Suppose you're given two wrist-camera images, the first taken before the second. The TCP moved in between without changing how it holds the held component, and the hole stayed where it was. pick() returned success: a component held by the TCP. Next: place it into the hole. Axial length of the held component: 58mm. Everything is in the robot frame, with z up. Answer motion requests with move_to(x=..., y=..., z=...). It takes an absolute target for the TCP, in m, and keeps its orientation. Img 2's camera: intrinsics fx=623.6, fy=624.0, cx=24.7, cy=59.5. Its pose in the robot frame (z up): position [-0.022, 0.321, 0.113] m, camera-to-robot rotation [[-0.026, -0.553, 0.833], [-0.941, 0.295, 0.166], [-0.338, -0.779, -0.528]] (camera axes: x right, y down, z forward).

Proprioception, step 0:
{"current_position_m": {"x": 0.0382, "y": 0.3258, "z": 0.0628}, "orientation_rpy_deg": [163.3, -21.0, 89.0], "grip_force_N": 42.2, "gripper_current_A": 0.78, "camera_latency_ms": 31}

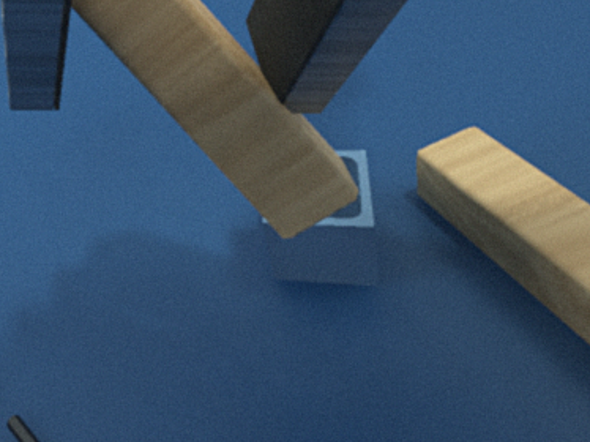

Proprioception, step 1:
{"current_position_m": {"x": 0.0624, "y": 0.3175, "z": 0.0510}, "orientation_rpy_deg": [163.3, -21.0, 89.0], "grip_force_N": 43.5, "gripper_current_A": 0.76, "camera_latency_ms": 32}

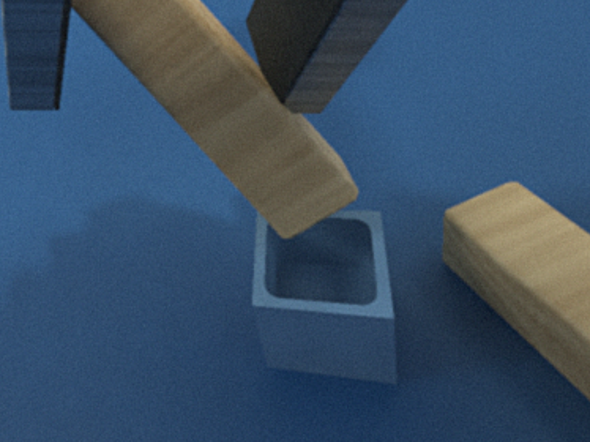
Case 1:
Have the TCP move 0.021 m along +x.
move_to(x=0.0834, y=0.3175, z=0.0510)
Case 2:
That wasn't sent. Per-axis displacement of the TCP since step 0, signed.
{"x": 0.0242, "y": -0.0083, "z": -0.0118}
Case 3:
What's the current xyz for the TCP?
{"x": 0.0624, "y": 0.3175, "z": 0.0510}
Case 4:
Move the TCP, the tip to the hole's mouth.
move_to(x=0.0551, y=0.3204, z=0.0463)
